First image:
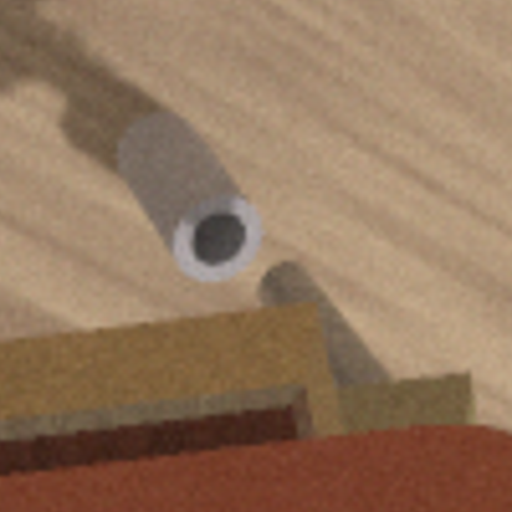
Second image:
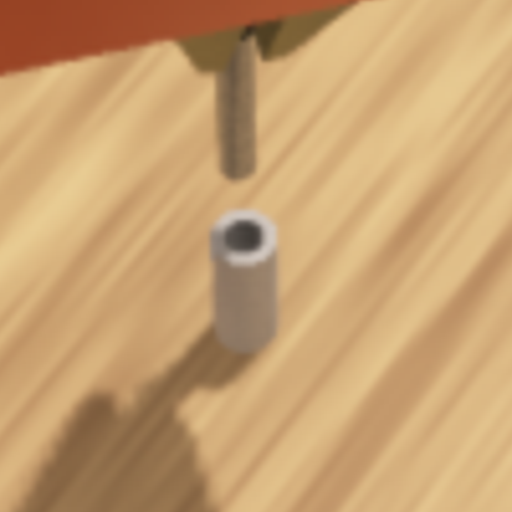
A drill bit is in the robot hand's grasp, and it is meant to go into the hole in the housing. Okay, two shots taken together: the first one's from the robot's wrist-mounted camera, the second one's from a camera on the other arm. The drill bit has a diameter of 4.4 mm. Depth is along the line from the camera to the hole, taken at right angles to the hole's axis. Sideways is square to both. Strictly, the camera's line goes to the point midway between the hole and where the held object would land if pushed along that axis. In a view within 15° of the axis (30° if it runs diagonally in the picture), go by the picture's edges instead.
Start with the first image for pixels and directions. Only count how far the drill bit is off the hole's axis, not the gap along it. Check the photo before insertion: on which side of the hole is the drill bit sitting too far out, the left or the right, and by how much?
The right, 2.0 mm

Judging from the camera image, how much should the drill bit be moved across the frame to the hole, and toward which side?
2.0 mm toward the left

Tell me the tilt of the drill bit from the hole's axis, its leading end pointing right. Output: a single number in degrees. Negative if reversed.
-1
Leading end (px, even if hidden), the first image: (281, 284)
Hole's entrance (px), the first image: (218, 238)
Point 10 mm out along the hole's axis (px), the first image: (256, 293)
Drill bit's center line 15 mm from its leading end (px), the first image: (351, 375)
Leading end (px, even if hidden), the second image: (237, 167)
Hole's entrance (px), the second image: (243, 236)
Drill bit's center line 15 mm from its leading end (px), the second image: (234, 79)
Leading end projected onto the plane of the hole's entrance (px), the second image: (238, 222)
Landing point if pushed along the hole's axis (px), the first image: (242, 229)

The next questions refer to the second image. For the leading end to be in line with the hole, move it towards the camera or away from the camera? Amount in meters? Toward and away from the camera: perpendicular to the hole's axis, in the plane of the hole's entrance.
Towards, 0.0020 m
